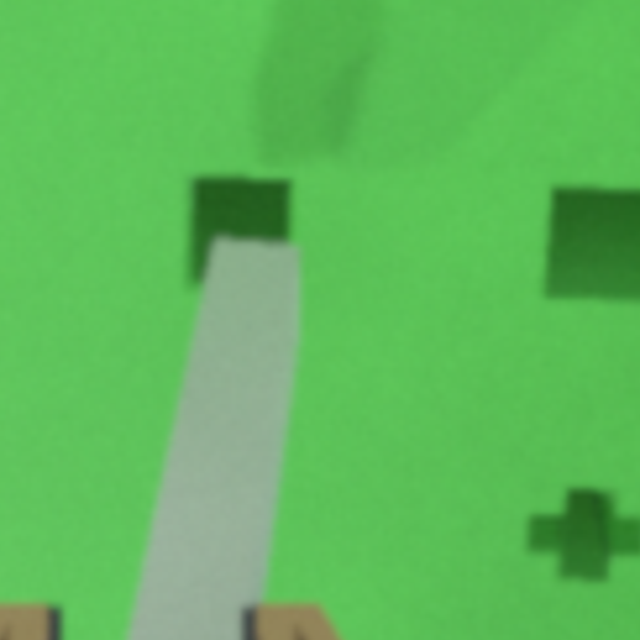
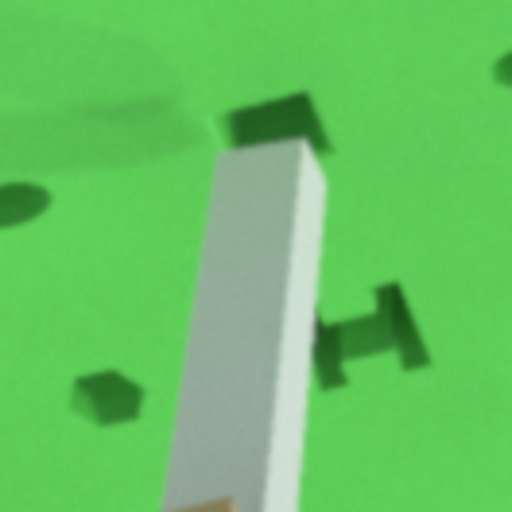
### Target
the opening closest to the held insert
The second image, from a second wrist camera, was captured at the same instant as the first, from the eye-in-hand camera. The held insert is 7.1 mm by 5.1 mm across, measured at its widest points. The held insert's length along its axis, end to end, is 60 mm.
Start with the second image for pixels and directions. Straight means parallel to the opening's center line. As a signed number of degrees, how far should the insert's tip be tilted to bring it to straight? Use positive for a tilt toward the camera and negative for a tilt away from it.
-9°

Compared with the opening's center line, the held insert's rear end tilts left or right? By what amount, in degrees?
left, 6 degrees

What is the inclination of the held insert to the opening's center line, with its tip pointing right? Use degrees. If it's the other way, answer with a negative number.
6

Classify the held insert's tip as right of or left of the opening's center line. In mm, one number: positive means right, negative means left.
0.1

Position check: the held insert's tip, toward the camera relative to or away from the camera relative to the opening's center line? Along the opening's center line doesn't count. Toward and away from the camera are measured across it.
toward

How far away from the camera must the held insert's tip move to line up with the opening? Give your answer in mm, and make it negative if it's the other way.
1.0

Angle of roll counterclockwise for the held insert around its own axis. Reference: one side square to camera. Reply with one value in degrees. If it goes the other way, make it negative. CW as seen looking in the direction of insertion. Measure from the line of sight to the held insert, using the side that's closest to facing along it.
25
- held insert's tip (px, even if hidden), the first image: x=257, y=290
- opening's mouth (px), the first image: x=241, y=234
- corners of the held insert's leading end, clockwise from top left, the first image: x=223, y=242, x=293, y=248, x=290, y=339, x=221, y=332
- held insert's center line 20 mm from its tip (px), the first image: x=219, y=501
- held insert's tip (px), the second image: x=272, y=163
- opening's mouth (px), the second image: x=271, y=135
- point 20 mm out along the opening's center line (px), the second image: x=271, y=320
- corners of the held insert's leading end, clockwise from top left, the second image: x=226, y=151, x=300, y=138, x=318, y=175, x=244, y=187
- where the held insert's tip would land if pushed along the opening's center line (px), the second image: x=272, y=125
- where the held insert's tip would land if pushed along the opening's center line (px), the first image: x=256, y=240
